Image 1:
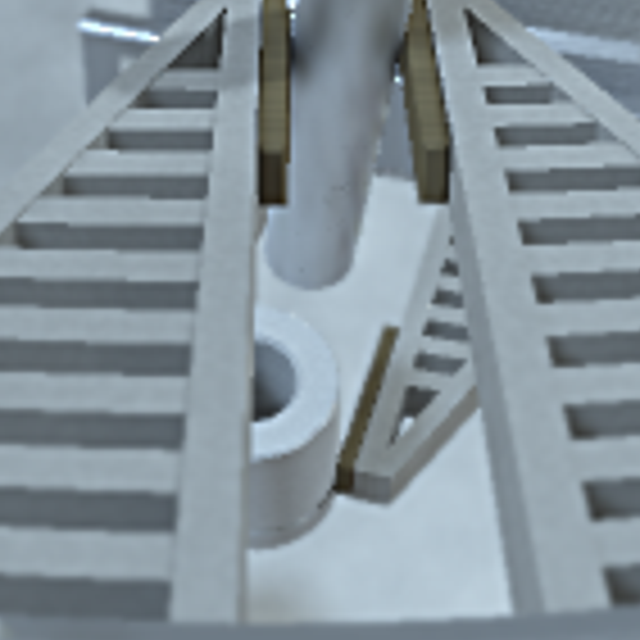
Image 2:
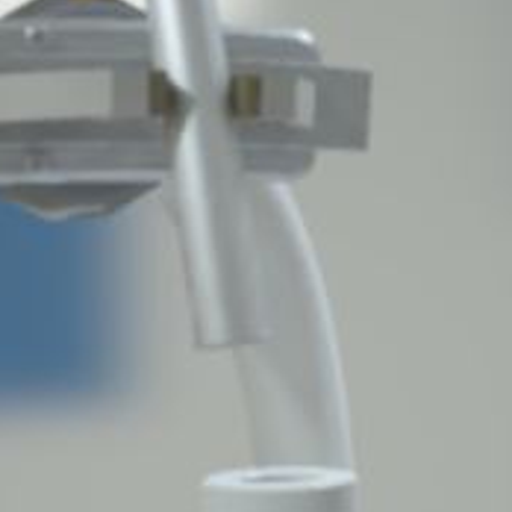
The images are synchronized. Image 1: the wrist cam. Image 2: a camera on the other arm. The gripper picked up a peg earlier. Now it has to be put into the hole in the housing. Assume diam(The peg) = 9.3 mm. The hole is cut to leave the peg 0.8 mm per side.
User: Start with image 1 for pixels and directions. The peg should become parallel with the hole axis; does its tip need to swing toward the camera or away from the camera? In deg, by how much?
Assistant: toward, 5 deg
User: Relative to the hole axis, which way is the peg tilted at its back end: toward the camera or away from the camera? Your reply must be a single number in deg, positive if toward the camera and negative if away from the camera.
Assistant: +5
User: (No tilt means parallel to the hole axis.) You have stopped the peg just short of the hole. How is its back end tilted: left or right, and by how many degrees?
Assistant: Right, 5°
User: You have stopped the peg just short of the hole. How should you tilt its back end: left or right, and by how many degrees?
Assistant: Left, 5°
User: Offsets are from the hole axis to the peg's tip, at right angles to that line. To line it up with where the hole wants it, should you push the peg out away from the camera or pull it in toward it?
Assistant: Pull in
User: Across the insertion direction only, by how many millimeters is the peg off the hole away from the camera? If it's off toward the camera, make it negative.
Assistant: +4.4 mm
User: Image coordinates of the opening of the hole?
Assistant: (247, 378)
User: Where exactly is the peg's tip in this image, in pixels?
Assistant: (309, 251)
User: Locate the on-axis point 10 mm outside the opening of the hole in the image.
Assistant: (243, 328)
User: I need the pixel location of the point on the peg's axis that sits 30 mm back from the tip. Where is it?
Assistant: (342, 67)
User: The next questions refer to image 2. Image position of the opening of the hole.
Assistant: (279, 476)
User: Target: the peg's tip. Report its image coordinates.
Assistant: (232, 344)
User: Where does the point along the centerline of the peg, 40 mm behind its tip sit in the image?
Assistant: (187, 43)
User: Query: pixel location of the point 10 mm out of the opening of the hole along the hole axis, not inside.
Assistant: (277, 400)
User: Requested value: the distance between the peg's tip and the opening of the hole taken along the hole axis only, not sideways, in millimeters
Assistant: 17.4 mm
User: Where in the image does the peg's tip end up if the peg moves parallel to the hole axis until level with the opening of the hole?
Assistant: (238, 484)
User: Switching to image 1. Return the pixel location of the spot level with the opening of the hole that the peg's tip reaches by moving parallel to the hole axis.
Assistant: (310, 343)
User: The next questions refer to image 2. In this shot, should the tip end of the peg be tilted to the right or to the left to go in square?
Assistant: It should be tilted to the left.
